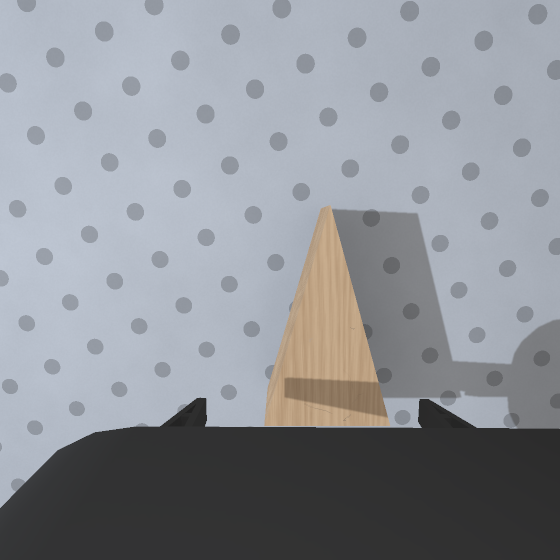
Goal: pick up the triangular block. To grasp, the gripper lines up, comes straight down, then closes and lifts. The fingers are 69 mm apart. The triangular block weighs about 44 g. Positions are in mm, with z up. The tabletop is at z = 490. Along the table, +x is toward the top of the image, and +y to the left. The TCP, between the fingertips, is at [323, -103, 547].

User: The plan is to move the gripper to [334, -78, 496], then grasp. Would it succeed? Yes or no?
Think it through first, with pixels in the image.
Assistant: Open fingertips: [174, 330] and [325, 330]
Their height above the table: 6 mm
Way in: a finger hits the triangular block at [342, 342].
Answer: No

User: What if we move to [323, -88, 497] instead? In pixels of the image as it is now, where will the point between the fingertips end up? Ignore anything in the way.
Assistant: [272, 355]

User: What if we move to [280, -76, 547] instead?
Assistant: [233, 525]

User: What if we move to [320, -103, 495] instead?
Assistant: [304, 359]

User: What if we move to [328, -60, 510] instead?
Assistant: [204, 353]

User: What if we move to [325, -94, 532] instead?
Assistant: [284, 384]

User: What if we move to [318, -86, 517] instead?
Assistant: [266, 384]

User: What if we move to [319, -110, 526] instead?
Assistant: [325, 392]
